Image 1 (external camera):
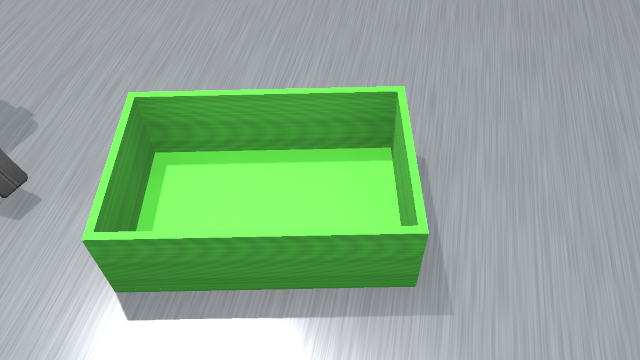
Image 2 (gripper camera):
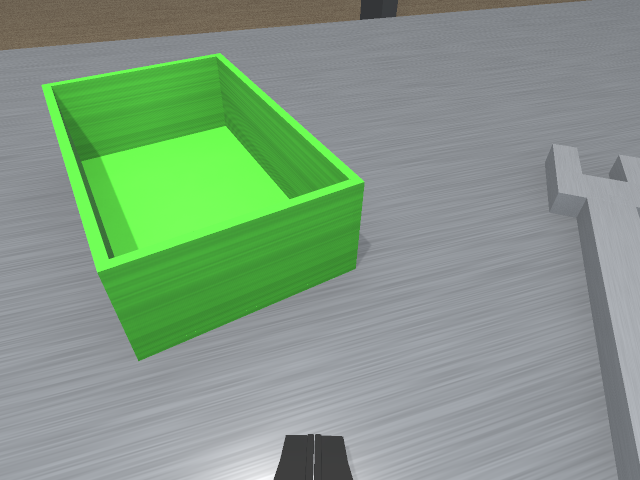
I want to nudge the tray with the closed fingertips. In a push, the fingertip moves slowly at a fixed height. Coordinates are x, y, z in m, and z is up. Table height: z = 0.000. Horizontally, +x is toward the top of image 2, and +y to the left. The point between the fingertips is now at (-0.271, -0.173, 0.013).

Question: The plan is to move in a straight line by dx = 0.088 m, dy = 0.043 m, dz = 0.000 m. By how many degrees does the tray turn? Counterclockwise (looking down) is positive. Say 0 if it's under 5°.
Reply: 0

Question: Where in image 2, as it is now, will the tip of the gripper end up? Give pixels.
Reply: (215, 234)

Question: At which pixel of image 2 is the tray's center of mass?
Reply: (191, 182)

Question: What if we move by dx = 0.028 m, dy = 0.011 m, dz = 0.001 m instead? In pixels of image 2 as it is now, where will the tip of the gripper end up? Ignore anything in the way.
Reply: (280, 356)

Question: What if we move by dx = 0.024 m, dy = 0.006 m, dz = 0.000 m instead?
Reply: (295, 367)

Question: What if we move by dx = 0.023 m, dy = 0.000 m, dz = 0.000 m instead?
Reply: (313, 371)
